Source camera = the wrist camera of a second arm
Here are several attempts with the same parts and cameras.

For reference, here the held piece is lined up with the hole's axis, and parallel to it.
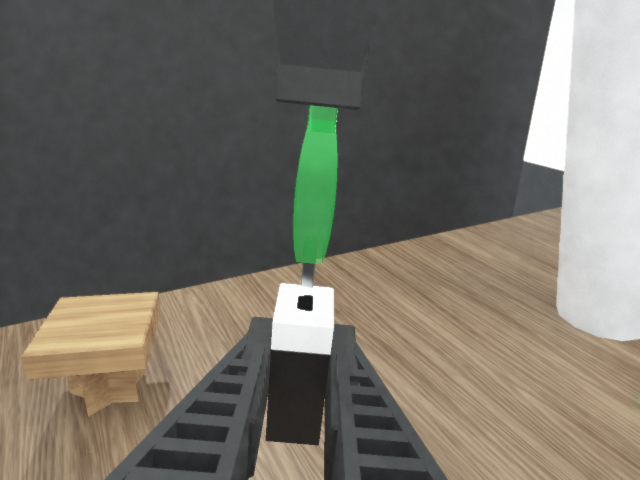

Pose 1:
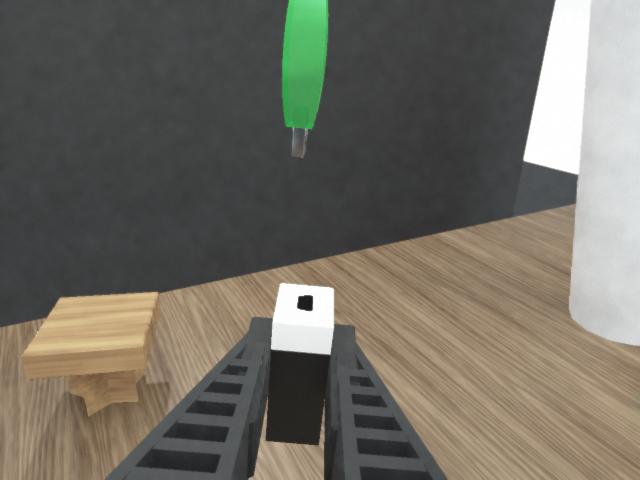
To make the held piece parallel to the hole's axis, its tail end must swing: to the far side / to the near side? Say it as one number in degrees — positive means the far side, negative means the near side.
0

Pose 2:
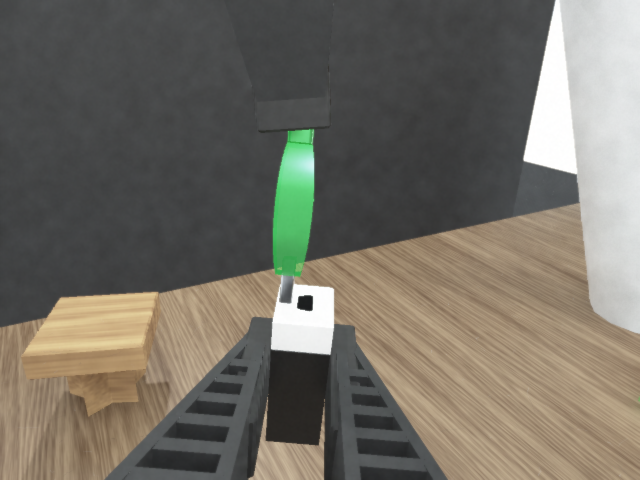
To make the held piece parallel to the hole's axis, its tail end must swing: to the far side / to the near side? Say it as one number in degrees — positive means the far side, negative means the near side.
-19

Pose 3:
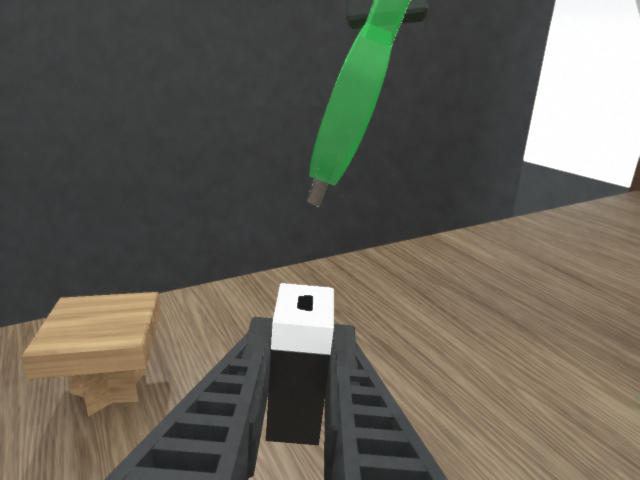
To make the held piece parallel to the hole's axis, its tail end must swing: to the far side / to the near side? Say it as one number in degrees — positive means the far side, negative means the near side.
12

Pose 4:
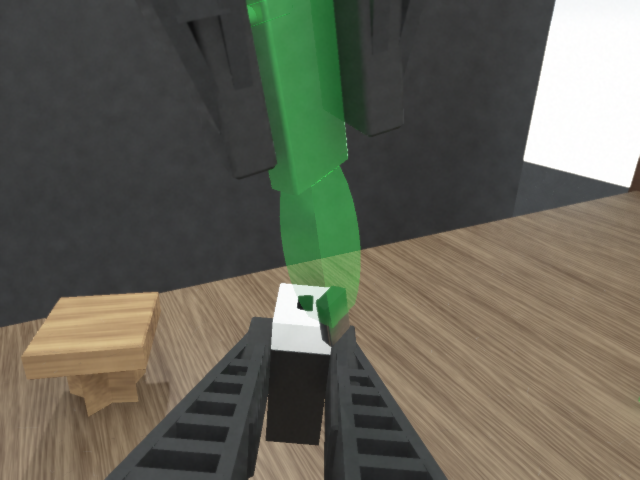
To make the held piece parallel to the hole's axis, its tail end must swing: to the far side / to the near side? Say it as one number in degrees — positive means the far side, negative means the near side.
12

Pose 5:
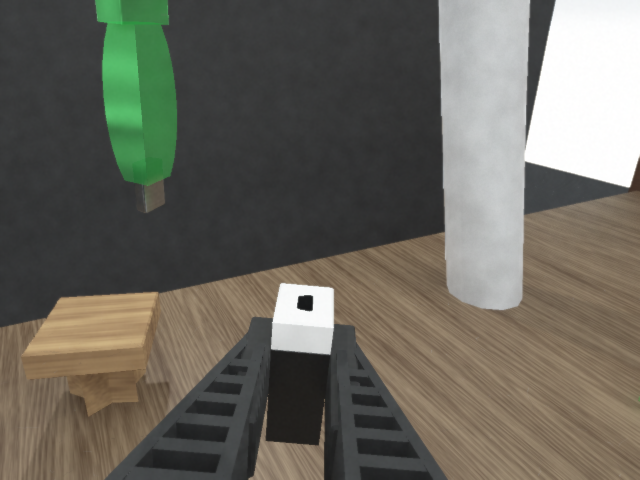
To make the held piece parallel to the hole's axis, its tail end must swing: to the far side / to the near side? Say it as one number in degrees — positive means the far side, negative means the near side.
2

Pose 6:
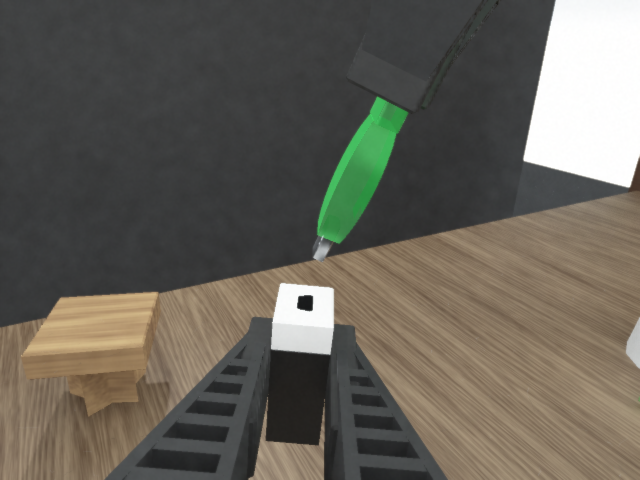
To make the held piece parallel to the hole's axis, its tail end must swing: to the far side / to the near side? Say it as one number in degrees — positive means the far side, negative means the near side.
2

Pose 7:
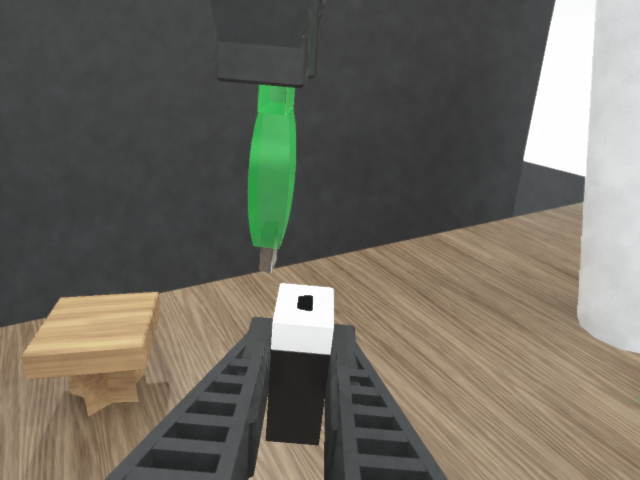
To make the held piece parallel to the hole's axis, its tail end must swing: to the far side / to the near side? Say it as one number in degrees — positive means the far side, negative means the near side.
1
